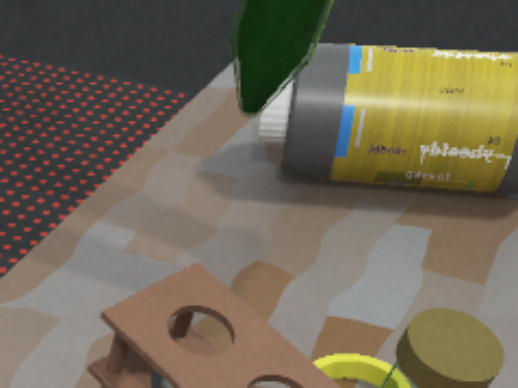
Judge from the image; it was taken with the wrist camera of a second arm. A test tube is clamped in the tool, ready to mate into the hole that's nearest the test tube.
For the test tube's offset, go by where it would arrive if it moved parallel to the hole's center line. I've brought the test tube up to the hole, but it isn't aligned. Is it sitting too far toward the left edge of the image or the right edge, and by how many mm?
The left edge, 6.7 mm
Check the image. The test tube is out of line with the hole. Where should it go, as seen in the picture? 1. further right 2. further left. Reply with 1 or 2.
1
